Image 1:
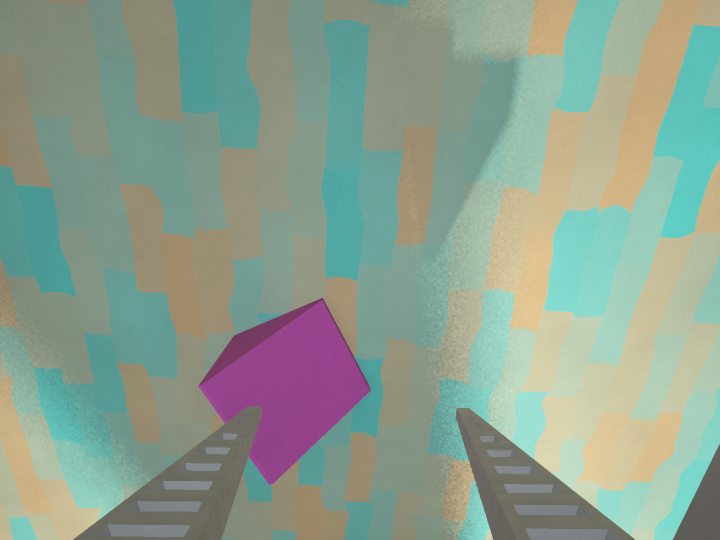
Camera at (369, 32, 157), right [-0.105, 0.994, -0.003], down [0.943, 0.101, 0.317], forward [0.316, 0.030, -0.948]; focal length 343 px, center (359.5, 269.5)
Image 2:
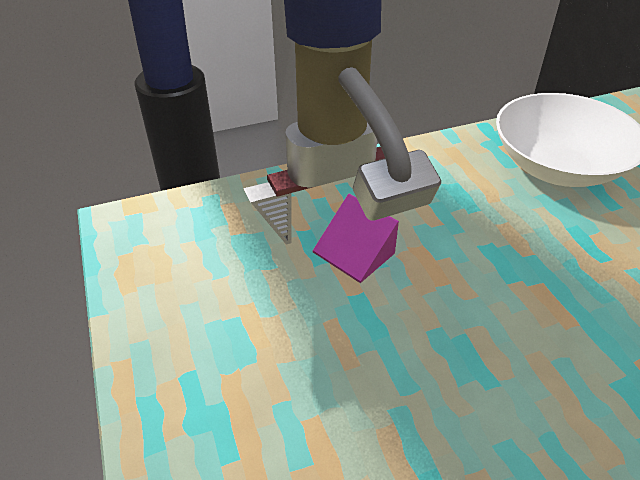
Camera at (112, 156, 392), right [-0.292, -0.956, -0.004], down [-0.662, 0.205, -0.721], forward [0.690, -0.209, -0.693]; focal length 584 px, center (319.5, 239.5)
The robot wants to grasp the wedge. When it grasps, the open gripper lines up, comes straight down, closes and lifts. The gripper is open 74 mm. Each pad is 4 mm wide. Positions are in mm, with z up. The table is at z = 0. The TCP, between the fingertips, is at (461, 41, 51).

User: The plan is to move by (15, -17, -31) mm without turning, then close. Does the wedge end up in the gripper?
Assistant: No.
